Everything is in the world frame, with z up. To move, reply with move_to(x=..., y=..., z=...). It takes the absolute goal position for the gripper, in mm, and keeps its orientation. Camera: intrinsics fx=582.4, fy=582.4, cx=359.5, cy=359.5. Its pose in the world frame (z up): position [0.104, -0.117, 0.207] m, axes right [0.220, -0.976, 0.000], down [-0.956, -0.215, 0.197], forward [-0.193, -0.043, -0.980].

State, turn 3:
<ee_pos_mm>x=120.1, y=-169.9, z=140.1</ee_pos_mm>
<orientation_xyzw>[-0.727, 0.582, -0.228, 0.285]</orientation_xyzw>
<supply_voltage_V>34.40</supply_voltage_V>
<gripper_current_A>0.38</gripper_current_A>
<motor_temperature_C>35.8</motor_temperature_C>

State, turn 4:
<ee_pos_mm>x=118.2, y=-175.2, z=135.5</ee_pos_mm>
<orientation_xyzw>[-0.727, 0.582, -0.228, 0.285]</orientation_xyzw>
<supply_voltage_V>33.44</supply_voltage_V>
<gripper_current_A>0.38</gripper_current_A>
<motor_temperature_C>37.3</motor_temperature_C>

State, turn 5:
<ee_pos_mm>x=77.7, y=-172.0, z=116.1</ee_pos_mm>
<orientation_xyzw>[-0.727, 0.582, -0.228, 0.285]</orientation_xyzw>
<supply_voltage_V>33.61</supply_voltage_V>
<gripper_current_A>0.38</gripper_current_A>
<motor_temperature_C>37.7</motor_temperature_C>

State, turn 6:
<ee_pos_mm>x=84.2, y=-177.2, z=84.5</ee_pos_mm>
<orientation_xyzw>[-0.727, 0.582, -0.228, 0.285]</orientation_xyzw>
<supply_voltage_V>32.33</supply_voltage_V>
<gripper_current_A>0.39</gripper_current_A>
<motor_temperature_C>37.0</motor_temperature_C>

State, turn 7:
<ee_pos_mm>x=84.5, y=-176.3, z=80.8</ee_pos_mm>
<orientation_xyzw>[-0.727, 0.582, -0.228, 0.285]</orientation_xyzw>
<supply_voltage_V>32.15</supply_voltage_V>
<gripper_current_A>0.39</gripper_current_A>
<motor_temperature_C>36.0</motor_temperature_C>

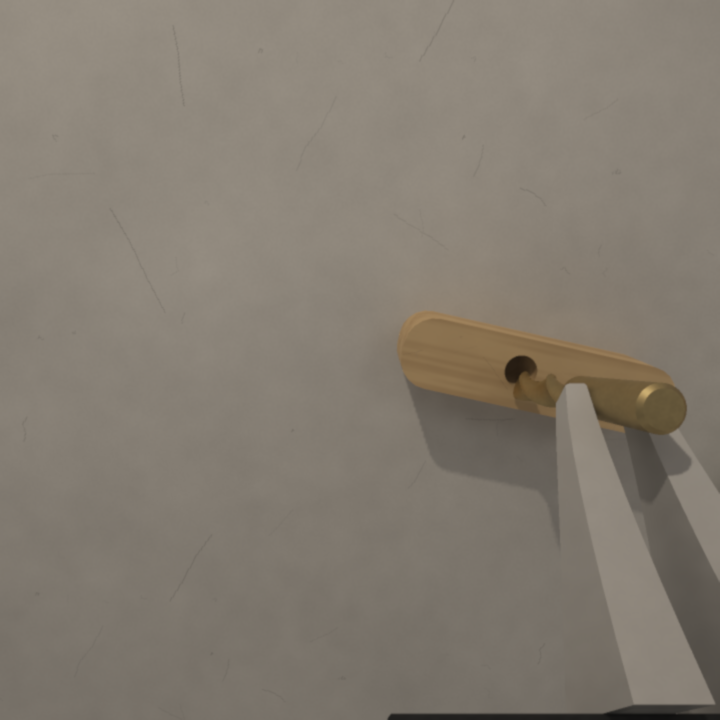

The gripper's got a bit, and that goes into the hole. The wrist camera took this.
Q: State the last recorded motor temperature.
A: 36.0 C
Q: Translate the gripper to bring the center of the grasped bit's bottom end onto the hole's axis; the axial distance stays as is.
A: move_to(x=88.9, y=-175.1, z=80.8)
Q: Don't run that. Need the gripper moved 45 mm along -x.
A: move_to(x=39.5, y=-176.3, z=80.8)
